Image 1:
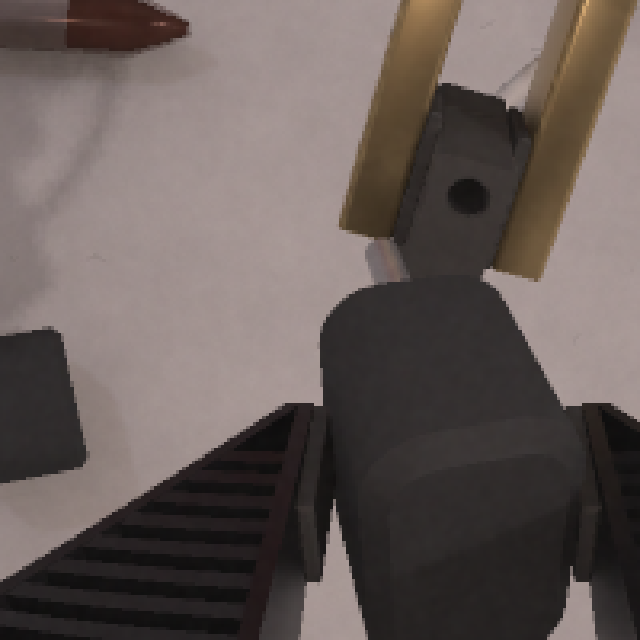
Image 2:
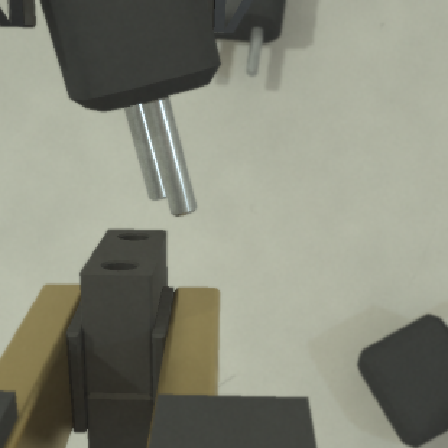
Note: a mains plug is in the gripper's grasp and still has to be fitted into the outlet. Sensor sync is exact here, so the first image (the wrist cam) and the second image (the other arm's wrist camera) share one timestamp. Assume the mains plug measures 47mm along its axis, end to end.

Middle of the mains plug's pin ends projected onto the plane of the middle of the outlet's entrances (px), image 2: (172, 240)
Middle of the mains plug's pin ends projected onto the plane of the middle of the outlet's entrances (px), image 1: (385, 290)
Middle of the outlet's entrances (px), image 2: (127, 249)
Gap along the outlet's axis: 6 mm
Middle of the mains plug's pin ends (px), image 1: (382, 313)
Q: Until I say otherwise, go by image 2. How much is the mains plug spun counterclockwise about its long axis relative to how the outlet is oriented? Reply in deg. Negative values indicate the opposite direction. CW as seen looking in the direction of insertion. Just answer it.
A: 17
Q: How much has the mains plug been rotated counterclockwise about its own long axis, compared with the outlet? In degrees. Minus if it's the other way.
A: 17
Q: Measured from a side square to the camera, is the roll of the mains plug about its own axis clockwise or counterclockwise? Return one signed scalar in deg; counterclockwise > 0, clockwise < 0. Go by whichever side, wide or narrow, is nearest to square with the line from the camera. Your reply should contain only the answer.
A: 10
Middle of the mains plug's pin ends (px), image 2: (172, 205)
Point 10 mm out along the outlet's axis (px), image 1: (447, 296)
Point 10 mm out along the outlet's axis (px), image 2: (126, 188)
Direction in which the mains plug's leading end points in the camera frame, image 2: [0.23, 0.90, 0.37]
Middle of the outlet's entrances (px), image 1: (447, 260)
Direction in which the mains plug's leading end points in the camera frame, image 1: [-0.25, -0.42, 0.87]
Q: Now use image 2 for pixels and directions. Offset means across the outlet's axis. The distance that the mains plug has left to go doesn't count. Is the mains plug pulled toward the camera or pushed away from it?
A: pushed
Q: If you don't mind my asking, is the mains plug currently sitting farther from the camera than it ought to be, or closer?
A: farther
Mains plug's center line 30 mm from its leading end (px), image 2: (122, 18)
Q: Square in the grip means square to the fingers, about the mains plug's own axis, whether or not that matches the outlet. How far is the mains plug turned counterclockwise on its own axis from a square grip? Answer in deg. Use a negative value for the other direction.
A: 0
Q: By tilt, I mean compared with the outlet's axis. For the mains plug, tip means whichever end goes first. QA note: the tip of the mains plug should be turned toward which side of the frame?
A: Left
